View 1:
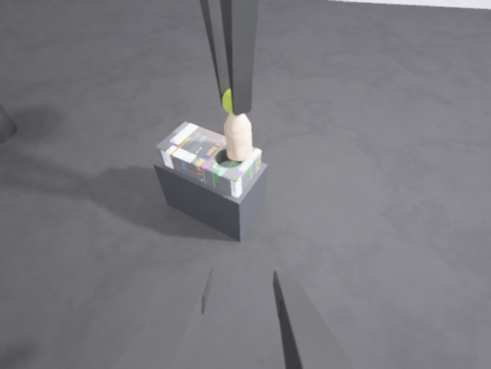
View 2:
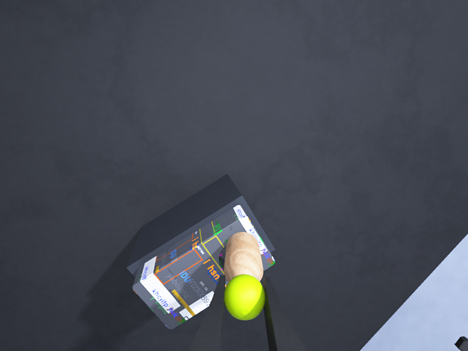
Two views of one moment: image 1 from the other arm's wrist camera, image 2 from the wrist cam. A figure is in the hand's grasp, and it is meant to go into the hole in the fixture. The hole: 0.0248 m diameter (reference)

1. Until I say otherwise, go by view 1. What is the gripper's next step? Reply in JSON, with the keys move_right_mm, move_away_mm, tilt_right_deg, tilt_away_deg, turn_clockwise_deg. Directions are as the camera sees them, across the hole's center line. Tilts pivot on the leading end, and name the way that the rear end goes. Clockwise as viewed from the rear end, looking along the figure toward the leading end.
{"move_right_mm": -9.2, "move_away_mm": -1.3, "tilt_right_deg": 3, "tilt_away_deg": -12, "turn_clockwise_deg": 0}
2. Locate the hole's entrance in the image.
[229, 157]
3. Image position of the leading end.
[239, 154]
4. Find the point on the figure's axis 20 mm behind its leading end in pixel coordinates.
[237, 133]
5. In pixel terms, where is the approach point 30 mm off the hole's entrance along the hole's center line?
[227, 130]
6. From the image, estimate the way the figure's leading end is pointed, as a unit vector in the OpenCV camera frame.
[0.06, 0.79, 0.61]
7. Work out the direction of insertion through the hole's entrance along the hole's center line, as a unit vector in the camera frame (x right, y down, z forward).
[0.00, 0.65, 0.76]
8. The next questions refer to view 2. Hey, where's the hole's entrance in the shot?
[237, 257]
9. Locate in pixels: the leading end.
[242, 247]
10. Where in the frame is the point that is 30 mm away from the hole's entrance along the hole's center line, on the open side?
[248, 288]
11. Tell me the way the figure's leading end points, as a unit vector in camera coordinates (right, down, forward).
[0.01, -0.20, 0.98]
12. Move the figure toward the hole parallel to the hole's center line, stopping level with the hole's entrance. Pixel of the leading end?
[241, 245]
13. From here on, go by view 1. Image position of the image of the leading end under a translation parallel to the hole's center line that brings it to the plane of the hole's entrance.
[239, 156]
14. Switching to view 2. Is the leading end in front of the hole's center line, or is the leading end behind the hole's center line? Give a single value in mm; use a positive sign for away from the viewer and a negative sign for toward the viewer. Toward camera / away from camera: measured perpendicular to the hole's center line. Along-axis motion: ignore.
-7
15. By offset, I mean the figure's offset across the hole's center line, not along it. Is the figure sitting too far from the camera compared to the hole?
No
